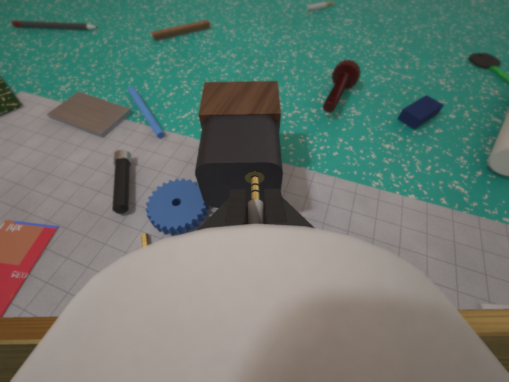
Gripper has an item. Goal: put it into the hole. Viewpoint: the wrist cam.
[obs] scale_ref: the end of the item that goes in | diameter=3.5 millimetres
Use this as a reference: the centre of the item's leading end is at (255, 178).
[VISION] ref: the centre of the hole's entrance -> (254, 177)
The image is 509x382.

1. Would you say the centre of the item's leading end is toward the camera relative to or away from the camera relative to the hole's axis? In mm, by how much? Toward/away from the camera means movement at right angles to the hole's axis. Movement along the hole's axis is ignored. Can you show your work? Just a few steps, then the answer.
Leading end at (255, 178), hole at (254, 177)
Gap along the axis ≈ 7.0 mm
Pushed straight in, it lands at (254, 166)
Its miss has a component of 11.1 px toward the camera
Scale that way ≈ 1.28 px/mm
Offset = 11.1 / 1.28 = 8.7 mm
Answer: Toward, 8.7 mm
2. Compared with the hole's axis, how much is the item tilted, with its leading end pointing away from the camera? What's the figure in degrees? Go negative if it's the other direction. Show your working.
Leading end at (255, 178)
20 mm back along its center line: (255, 215)
If it were straight, that would be at (255, 215)
The difference has a component of 0.1 px away from the camera
At about 1.18 px/mm, that's 0.1 / 1.18 = 0.1 mm
Its back end leans asin(0.1 / 20) = 0° that way
Answer: 0
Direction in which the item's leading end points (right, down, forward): [-0.01, -0.82, 0.57]
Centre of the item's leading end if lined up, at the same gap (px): (254, 189)
